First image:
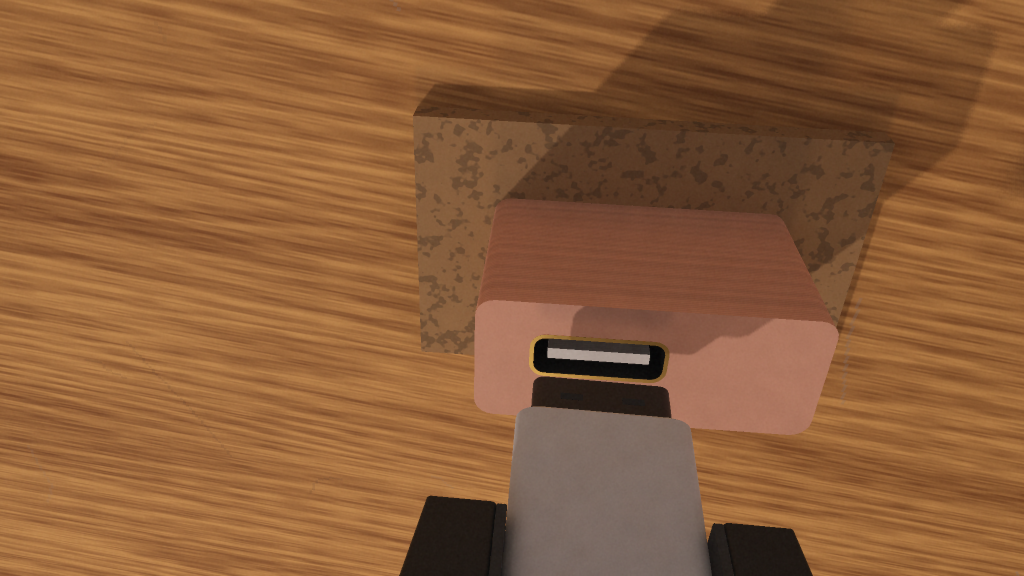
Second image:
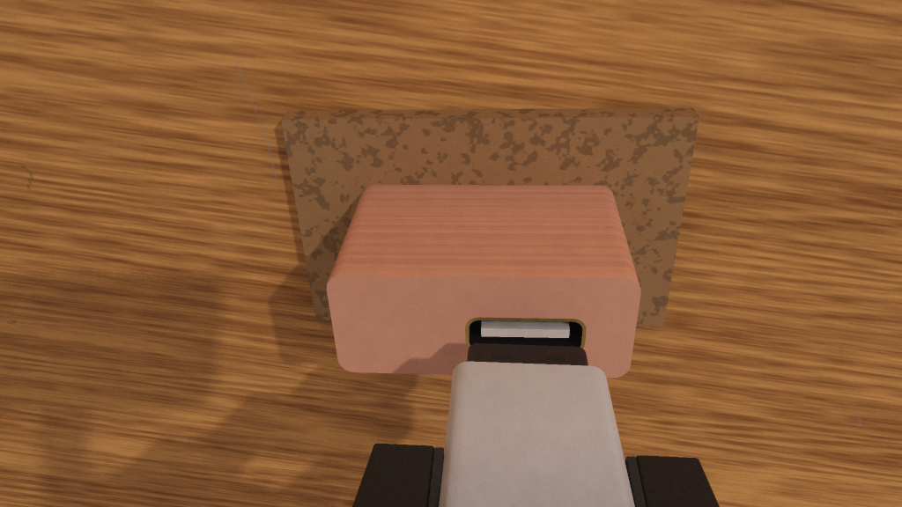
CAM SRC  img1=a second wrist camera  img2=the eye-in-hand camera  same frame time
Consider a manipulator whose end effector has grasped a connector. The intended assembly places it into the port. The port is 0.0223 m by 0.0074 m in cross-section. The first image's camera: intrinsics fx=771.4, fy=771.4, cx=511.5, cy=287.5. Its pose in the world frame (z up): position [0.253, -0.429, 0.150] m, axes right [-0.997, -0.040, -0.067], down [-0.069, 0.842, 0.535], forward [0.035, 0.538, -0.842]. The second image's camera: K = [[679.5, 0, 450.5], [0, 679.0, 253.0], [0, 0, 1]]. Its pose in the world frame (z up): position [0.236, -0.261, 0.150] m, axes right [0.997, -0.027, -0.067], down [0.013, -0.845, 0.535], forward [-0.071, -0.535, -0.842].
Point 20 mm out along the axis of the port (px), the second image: (528, 408)
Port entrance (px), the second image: (525, 335)
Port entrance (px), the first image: (598, 359)
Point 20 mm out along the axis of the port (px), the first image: (602, 440)
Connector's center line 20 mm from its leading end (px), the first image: (601, 496)
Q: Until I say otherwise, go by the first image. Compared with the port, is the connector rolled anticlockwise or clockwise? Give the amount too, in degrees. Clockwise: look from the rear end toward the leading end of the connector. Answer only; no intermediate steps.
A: Clockwise, 1°
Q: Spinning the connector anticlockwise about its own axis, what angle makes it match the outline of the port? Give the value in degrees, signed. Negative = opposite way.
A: 1
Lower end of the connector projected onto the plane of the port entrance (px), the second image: (525, 331)
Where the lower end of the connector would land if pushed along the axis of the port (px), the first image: (598, 364)
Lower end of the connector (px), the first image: (599, 395)
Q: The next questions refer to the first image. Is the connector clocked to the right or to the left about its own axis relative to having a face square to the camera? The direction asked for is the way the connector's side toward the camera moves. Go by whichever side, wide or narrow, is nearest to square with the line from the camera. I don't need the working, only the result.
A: Right
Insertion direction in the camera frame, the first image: [0.07, -0.54, 0.84]
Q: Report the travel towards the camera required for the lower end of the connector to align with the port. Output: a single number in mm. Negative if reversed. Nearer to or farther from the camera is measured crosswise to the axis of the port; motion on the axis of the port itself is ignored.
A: 1
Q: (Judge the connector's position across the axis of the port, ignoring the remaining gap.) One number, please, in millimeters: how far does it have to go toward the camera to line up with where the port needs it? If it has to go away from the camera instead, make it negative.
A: +1 mm
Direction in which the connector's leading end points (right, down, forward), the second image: [0.07, -0.45, 0.89]
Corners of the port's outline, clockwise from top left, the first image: (534, 337), (666, 346), (660, 380), (532, 371)
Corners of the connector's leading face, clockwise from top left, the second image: (468, 342), (586, 346), (583, 377), (467, 372)
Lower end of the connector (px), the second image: (526, 359)
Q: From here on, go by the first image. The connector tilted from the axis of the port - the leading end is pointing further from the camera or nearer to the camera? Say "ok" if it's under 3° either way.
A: Nearer
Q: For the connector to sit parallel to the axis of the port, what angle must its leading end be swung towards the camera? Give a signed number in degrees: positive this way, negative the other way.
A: -5
